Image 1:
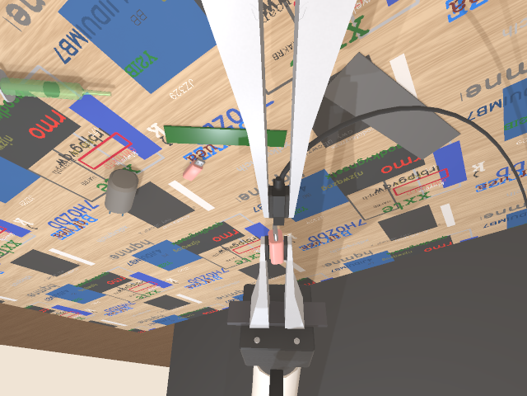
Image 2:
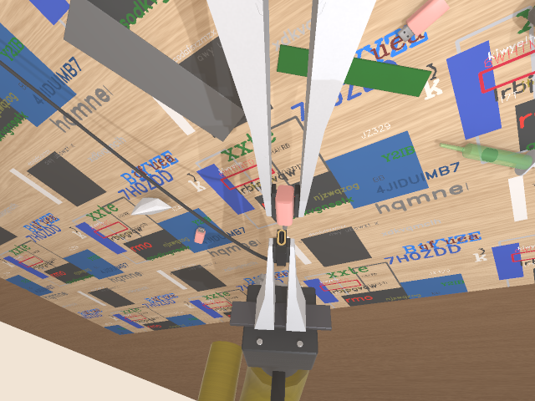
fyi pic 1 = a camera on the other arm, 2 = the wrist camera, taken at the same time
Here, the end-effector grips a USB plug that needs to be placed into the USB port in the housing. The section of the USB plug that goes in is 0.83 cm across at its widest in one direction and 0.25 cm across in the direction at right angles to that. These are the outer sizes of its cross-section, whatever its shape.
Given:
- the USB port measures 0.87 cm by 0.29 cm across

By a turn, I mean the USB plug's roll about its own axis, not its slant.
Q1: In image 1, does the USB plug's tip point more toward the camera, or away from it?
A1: Toward
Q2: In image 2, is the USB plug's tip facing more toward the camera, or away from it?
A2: Away
